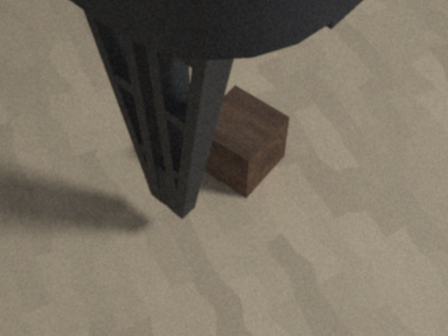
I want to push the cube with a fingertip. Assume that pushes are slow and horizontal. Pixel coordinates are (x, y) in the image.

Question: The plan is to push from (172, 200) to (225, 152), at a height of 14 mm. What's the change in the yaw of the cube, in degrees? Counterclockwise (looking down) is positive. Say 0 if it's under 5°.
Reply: 0
